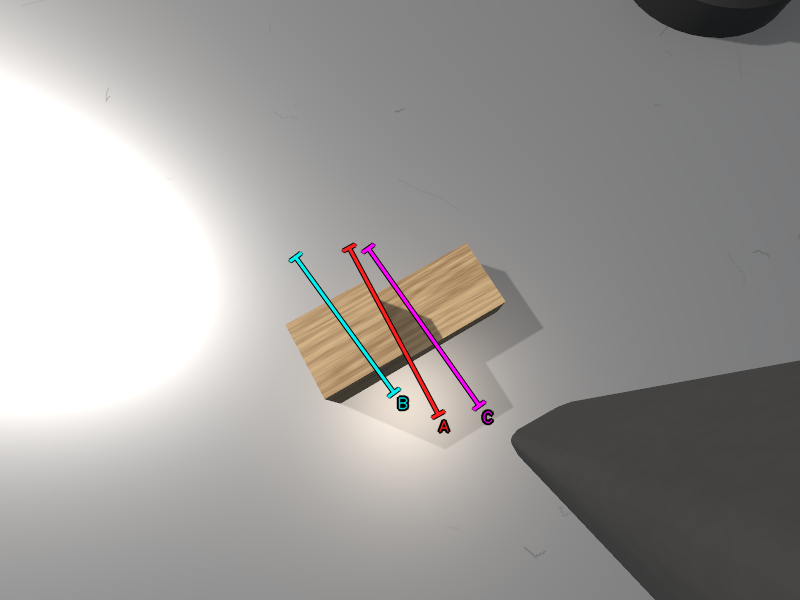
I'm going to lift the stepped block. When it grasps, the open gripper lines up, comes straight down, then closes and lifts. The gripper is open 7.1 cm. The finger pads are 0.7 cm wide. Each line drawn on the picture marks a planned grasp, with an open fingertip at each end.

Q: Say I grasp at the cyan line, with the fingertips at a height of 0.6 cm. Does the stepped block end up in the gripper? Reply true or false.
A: true
